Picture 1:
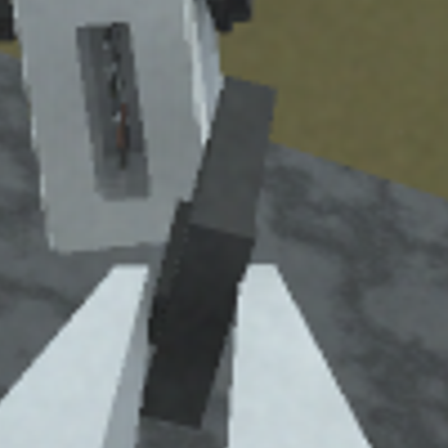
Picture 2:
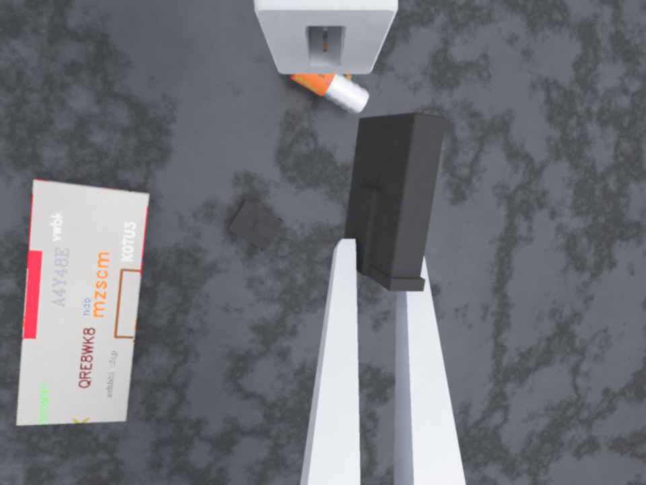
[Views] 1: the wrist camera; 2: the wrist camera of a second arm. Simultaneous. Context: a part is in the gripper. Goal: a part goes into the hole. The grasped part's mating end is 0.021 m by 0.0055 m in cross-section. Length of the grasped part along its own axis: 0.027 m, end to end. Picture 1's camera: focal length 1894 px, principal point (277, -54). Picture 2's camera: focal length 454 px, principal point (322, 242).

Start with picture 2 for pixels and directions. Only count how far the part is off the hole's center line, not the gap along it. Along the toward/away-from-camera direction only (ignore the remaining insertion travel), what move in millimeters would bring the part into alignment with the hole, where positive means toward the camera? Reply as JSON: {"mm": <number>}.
{"mm": 2.5}
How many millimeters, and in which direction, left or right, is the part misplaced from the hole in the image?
12.0 mm, right
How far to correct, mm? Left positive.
12.0 mm
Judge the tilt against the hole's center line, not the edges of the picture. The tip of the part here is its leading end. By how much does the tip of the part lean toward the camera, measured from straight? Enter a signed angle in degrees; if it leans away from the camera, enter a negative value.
3°
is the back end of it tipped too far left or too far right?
left
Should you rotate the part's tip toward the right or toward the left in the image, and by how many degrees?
Toward the left, 7°
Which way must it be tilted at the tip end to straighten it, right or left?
left
